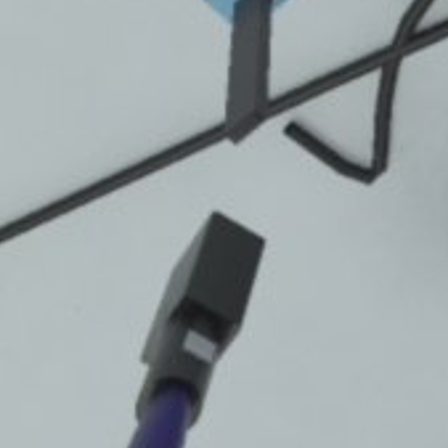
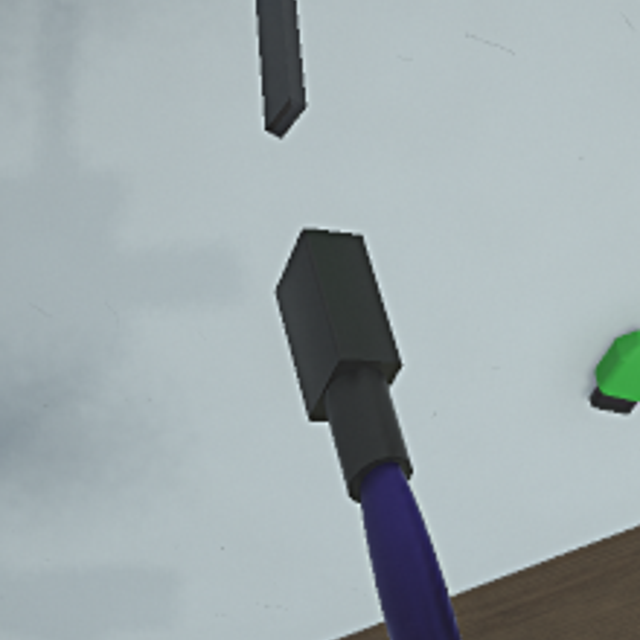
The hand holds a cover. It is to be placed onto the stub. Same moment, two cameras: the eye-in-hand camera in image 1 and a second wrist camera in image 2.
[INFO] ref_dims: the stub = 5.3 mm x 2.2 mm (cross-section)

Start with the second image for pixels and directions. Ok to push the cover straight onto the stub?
No. Tilt the cover's rear end 8 degrees to the left and 6 degrees nearer to the camera, pivoting on its leading end. Twist it 15 degrees clockwise, as seen from its rear end. Move the cover 2.0 mm to the left. Then guide it straight on.
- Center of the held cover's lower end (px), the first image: (218, 255)
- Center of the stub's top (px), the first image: (245, 130)
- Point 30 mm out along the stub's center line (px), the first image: (235, 293)
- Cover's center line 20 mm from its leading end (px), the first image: (183, 362)
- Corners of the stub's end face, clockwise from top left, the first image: (229, 138), (254, 117), (260, 122), (235, 143)
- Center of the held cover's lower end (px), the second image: (317, 262)
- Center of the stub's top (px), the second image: (286, 122)
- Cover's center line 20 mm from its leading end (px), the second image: (362, 418)
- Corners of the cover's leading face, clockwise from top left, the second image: (302, 224), (364, 232), (332, 297), (272, 291)
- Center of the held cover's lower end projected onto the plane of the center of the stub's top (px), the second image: (303, 117)
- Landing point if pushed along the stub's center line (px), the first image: (227, 131)
